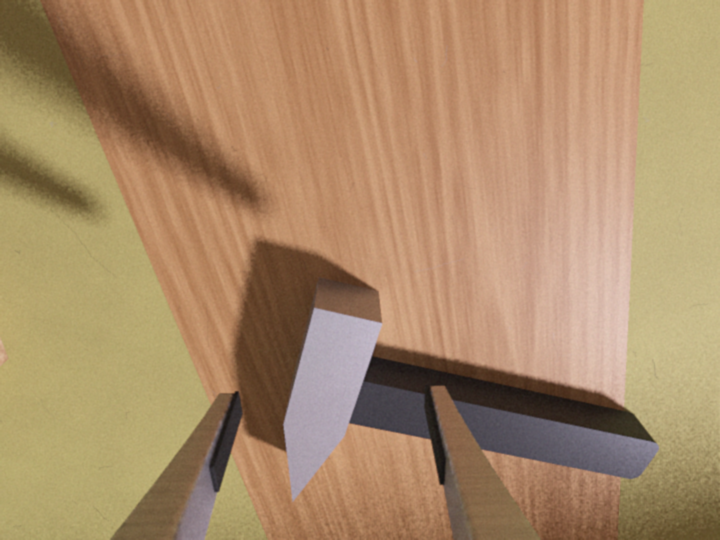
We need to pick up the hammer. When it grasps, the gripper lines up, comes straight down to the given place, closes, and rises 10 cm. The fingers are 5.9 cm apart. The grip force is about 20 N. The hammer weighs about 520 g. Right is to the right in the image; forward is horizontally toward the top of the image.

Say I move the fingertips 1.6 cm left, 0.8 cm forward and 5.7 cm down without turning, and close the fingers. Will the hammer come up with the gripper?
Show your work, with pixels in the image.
Open fingertips: [229, 296] and [369, 291]
Their height above the table: 0.7 cm
Way in: a finger hits the hammer at [373, 325].
Answer: No

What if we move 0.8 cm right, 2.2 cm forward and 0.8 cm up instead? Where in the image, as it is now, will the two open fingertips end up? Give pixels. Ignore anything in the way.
[254, 359] and [460, 352]
